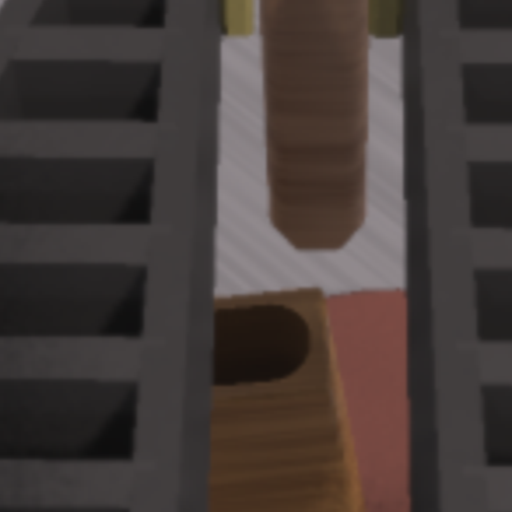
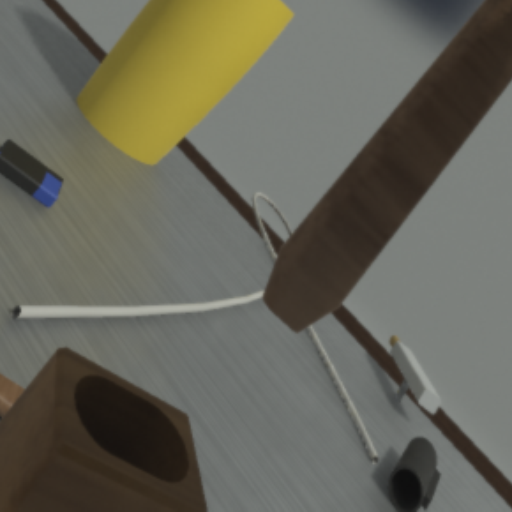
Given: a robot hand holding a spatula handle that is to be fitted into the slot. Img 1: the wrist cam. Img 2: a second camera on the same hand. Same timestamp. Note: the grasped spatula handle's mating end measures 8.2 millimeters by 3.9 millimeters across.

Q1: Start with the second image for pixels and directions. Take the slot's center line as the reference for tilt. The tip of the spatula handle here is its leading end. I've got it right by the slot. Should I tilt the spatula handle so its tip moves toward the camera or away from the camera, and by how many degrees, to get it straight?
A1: Tip away from the camera, 4°
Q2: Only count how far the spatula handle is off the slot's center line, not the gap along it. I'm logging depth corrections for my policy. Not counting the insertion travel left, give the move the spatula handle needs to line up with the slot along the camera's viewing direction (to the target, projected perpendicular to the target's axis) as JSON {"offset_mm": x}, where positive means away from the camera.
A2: {"offset_mm": -7.2}
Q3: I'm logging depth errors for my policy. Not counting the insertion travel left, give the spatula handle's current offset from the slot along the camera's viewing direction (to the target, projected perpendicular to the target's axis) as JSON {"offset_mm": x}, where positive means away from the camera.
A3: {"offset_mm": 7.2}
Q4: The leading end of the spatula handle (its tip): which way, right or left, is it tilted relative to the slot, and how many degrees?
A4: Left, 3°
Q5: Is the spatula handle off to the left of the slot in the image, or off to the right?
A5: It's off to the right.
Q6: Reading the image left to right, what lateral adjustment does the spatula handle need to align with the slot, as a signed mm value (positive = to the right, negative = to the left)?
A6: -4.4 mm
